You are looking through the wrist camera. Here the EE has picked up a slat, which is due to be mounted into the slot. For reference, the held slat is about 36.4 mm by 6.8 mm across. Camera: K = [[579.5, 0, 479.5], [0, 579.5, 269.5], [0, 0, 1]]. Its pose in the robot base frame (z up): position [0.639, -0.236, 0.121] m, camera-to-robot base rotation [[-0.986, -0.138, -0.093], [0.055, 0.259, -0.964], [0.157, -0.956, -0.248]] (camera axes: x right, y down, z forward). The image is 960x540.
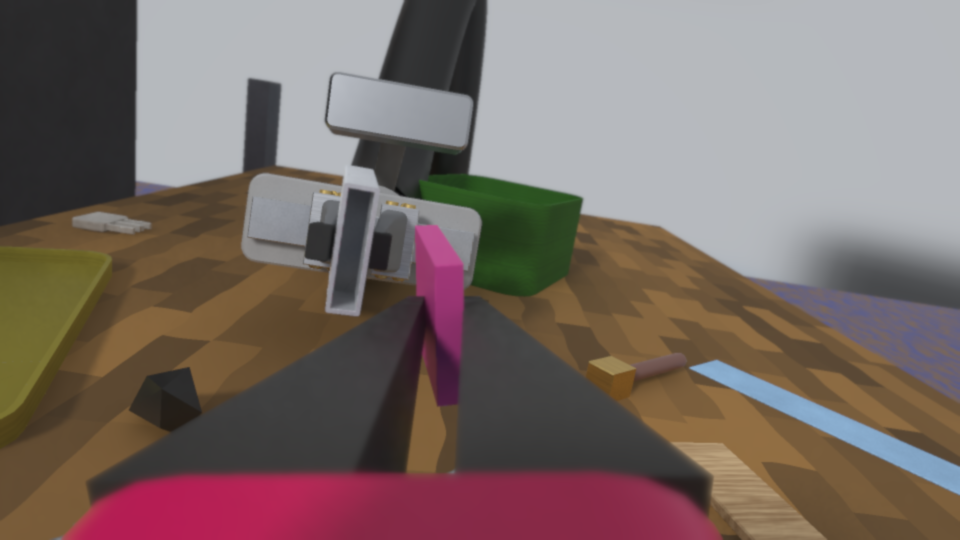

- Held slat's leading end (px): (427, 282)
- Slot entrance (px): (352, 251)
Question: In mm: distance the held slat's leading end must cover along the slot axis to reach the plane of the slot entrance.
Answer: Hard to tell when looking along the axis: about 0 to 11 mm. A side view would help.
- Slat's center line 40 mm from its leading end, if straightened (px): (447, 332)
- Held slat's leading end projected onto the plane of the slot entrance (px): (427, 282)
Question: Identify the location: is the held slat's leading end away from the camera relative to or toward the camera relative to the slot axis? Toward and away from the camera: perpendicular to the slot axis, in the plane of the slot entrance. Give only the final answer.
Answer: Away
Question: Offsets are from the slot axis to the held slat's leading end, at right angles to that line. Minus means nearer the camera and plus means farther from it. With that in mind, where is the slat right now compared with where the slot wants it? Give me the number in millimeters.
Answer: +14.9 mm
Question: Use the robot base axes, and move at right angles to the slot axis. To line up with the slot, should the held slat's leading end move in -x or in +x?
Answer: +x
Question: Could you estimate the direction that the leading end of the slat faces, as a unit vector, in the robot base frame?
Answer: [0.16, -0.99, 0.00]
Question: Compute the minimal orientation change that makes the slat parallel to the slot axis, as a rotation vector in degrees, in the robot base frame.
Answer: [0, 0, 0]
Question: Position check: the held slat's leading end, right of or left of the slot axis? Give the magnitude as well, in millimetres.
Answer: Right, 19.7 mm
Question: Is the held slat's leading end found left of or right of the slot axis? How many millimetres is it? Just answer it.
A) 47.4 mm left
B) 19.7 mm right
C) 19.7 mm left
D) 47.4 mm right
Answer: B
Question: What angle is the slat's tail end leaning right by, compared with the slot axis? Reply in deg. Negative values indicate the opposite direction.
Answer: 0.0
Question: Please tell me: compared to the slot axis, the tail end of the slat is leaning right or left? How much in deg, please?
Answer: 0.0 deg
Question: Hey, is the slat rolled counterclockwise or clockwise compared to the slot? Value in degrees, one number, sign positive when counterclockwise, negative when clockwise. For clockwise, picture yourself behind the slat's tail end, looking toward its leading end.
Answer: 11.7
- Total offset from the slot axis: 24.7 mm
